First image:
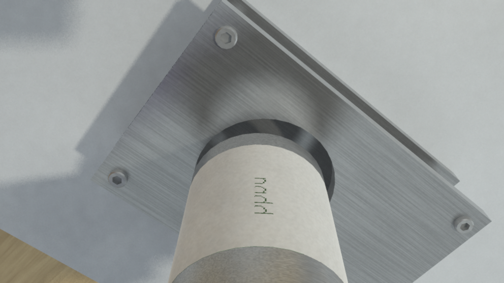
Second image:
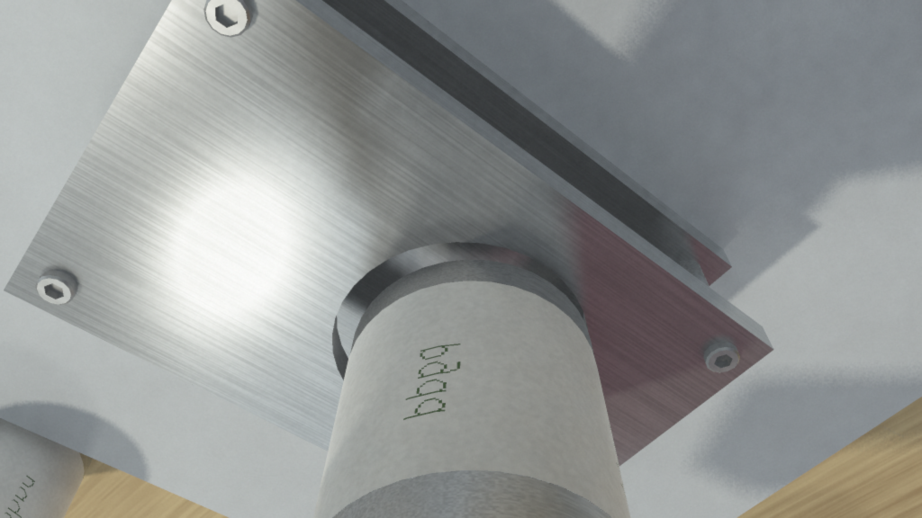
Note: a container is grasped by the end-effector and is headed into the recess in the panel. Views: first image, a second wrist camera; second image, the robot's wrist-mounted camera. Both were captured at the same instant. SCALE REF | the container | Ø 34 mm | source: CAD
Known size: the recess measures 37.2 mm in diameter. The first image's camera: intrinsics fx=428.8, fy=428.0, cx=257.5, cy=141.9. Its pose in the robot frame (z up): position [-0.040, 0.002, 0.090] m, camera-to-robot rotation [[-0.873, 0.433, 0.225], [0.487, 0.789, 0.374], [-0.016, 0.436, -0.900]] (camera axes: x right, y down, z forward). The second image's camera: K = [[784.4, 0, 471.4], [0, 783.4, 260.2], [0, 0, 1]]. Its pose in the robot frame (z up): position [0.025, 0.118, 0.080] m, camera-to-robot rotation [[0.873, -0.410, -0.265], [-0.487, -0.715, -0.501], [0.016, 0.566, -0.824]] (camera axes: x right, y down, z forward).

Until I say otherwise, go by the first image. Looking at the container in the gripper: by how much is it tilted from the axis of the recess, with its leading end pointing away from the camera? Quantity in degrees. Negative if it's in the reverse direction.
-4
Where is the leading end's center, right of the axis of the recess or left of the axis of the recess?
left
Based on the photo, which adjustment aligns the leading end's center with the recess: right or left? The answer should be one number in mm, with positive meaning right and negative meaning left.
+1.6
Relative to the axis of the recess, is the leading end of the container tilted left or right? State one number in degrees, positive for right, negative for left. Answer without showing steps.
-1
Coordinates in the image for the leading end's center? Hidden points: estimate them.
(257, 186)
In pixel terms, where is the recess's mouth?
(264, 183)
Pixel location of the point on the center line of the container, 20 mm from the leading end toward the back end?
(257, 240)
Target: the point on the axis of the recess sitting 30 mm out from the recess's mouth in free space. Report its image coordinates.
(263, 262)
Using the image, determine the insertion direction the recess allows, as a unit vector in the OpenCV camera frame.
[0.02, -0.44, 0.90]
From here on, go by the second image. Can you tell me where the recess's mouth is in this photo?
(460, 348)
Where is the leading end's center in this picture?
(471, 354)
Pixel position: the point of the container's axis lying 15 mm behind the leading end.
(471, 425)
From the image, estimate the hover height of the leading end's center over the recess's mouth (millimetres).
1.3
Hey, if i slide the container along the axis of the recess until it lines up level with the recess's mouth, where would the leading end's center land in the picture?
(471, 348)
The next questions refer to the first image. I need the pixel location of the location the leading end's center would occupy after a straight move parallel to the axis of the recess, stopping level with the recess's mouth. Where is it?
(258, 183)
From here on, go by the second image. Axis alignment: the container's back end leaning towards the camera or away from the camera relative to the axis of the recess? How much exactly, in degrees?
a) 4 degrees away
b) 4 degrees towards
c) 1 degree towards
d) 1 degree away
b
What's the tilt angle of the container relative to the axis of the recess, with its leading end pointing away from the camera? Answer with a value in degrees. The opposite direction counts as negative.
+4
